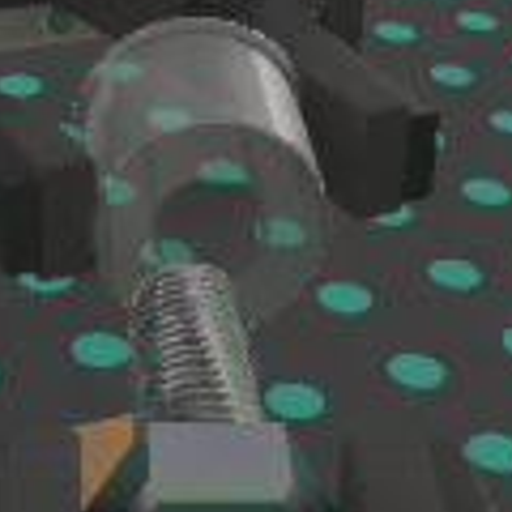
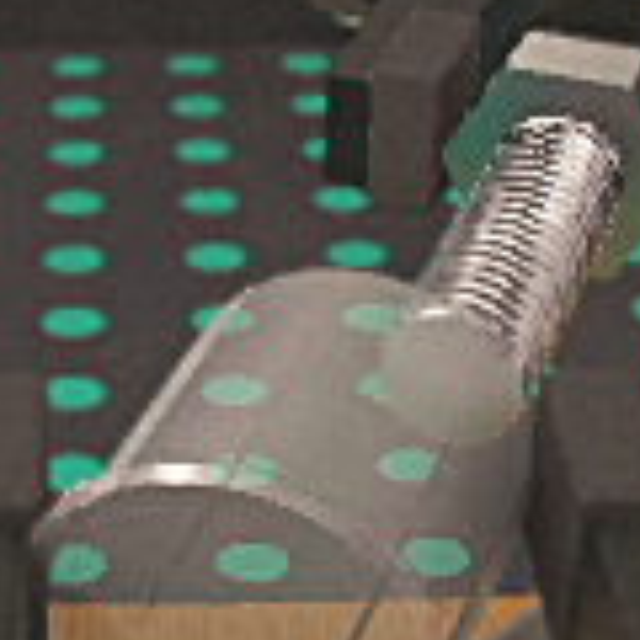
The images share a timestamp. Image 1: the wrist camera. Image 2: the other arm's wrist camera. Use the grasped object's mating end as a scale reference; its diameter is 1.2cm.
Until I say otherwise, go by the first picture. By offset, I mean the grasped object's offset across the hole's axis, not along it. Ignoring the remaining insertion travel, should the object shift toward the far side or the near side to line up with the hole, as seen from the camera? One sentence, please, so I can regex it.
It should shift toward the near side.

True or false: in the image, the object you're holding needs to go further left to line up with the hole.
False

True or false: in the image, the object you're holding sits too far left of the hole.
True

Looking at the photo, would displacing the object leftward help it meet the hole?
No
